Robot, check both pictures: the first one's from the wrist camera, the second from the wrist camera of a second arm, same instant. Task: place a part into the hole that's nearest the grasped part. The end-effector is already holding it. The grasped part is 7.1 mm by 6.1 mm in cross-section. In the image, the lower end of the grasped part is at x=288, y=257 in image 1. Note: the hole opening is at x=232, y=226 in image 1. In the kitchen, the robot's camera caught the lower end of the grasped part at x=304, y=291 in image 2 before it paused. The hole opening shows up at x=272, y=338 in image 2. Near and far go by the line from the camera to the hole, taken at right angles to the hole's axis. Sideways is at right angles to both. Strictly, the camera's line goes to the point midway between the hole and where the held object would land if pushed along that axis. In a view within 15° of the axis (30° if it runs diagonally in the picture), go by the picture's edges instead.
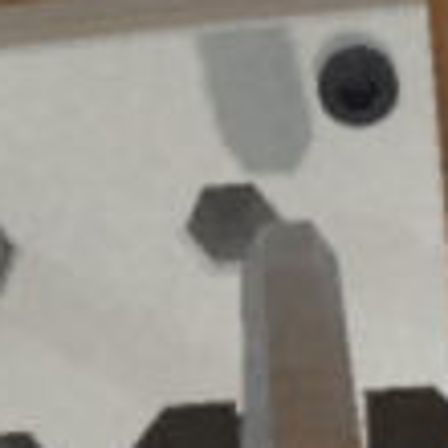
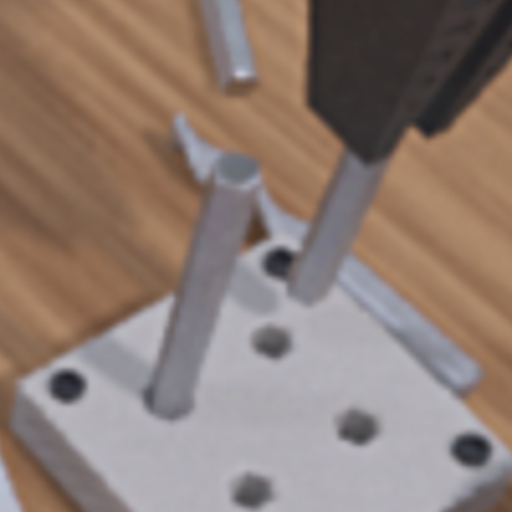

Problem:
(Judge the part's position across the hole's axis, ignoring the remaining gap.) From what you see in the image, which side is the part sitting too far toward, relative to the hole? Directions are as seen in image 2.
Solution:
The right
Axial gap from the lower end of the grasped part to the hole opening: 7.8 mm
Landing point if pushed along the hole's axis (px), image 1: x=292, y=214
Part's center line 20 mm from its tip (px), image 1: x=298, y=391
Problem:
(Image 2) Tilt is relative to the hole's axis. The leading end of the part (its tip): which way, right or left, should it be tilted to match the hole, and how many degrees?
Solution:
Right, 3°
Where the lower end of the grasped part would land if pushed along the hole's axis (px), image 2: x=293, y=323
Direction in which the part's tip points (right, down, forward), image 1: [-0.07, -0.53, 0.84]
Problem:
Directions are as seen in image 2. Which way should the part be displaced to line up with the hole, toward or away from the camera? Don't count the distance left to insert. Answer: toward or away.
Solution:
toward
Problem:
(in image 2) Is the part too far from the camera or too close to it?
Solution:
Too far from the camera, by 4.3 mm.
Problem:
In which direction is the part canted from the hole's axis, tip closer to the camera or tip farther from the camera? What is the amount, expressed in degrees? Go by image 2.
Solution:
Closer, 3°
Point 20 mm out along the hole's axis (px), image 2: x=303, y=255
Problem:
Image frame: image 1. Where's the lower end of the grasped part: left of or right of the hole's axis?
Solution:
Right
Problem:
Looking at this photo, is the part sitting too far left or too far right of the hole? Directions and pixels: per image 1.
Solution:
It's sitting too far right.
